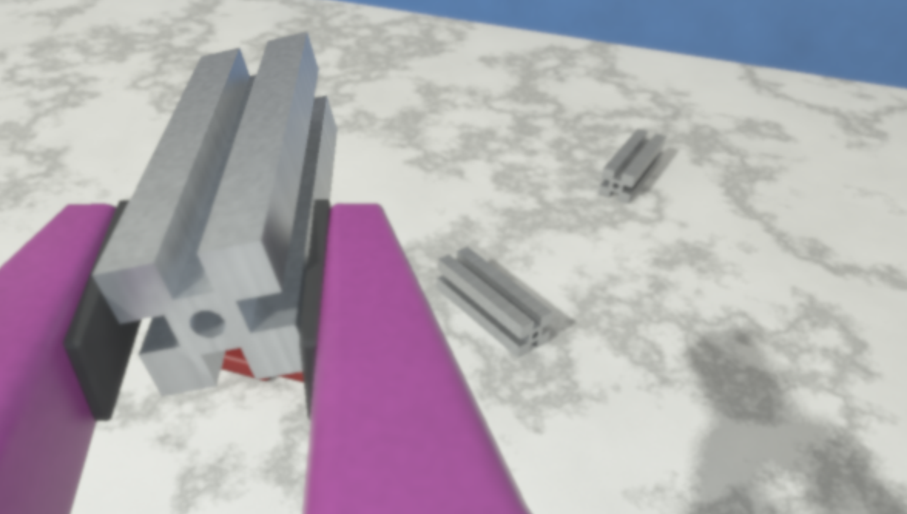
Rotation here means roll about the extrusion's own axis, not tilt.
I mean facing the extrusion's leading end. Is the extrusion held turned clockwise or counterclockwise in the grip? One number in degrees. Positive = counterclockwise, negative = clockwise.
-13
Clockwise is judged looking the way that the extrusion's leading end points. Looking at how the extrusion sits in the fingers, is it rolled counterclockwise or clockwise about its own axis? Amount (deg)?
counterclockwise, 13°
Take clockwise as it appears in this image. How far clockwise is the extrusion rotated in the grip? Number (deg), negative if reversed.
-13
